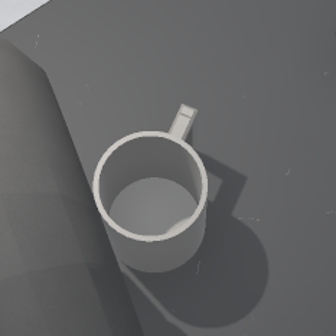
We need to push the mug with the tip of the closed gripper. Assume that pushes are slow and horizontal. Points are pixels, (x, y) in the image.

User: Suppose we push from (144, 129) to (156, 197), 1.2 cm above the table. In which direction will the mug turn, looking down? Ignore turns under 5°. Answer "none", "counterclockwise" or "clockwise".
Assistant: none

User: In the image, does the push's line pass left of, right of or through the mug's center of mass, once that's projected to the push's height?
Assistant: Through it
